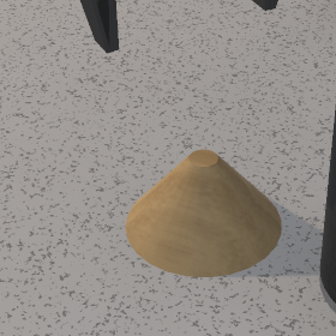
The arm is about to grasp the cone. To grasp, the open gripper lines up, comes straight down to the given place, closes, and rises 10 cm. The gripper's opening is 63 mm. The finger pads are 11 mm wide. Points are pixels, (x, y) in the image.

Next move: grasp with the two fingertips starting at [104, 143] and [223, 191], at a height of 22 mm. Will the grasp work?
No.
